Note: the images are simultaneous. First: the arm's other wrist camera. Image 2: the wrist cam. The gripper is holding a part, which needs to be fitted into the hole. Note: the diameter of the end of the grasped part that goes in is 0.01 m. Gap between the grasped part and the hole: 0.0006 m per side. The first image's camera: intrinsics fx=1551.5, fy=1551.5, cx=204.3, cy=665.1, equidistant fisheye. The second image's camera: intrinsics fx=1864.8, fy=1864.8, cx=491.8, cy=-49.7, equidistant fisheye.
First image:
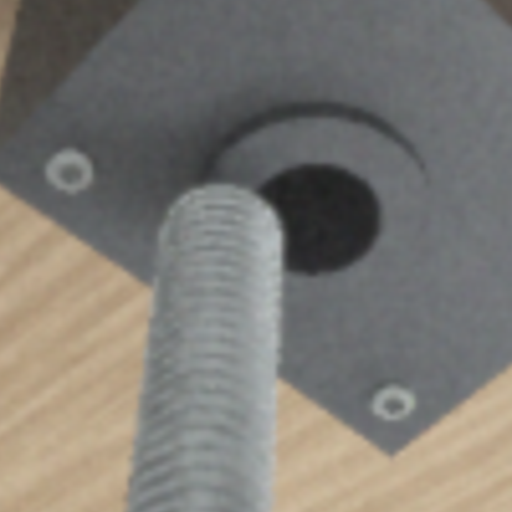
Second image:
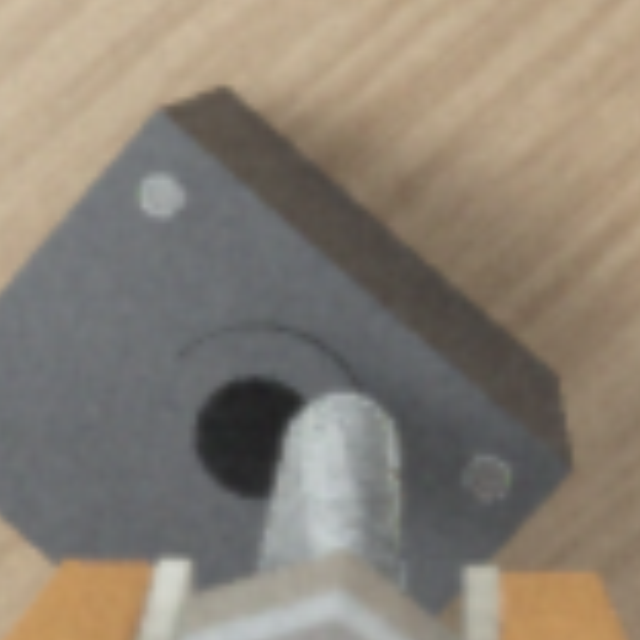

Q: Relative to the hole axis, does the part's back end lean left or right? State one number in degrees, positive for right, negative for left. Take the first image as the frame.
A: -3

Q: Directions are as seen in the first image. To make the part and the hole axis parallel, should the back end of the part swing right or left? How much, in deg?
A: 3 degrees right

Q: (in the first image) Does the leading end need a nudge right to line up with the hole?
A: yes

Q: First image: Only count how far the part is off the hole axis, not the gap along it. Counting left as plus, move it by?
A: -8 mm
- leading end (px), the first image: (221, 231)
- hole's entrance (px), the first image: (314, 220)
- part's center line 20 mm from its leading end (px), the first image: (209, 383)
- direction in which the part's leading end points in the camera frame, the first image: [0.05, -0.76, 0.65]
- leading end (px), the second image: (343, 447)
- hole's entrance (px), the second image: (257, 438)
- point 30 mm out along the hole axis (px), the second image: (206, 535)
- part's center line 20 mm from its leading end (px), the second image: (336, 511)
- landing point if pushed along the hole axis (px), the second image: (345, 441)
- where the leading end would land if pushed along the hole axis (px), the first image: (221, 218)
